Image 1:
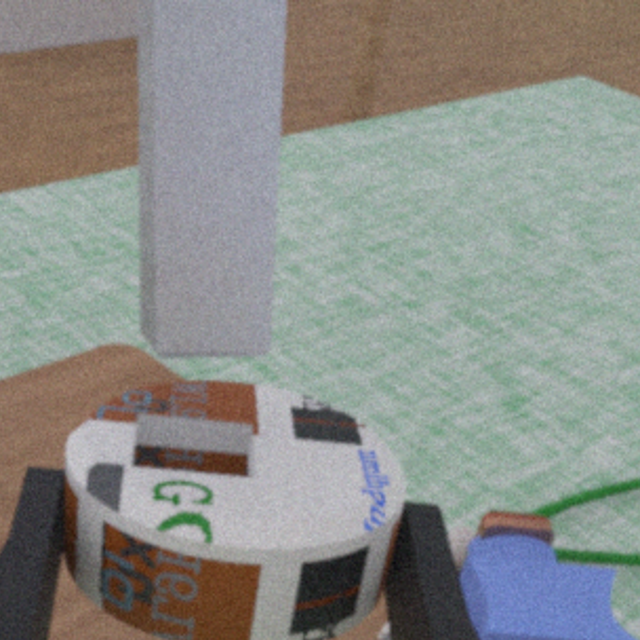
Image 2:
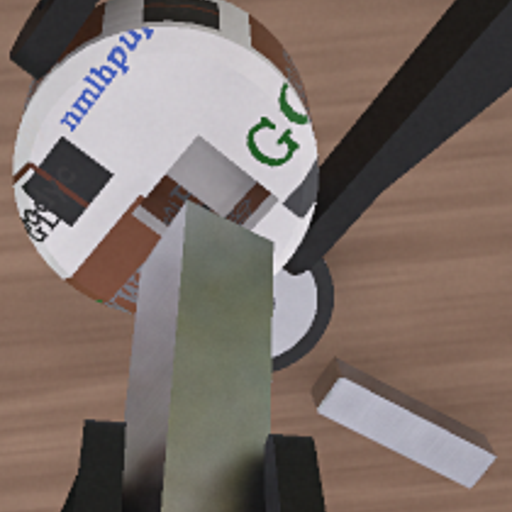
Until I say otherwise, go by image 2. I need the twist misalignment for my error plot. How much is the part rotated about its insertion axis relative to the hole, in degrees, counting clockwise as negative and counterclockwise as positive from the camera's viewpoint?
10°
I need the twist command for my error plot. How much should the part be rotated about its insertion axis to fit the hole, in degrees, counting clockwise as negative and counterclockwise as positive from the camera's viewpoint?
-10°
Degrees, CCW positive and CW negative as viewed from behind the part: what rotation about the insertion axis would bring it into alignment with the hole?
-10°
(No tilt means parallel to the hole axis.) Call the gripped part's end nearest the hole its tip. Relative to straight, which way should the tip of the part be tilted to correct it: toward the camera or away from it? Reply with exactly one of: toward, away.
away
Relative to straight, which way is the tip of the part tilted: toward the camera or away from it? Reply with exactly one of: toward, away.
toward
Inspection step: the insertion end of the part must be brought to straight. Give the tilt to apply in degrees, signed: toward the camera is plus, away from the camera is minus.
-11°
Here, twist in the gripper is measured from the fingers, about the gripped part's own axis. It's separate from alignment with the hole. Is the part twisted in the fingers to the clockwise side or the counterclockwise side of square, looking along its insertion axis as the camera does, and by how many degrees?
the clockwise side, 23 degrees
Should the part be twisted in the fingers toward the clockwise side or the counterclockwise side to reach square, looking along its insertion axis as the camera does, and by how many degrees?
the counterclockwise side, 23 degrees
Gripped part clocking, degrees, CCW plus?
-23°
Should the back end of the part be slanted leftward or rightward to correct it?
It should be slanted rightward.
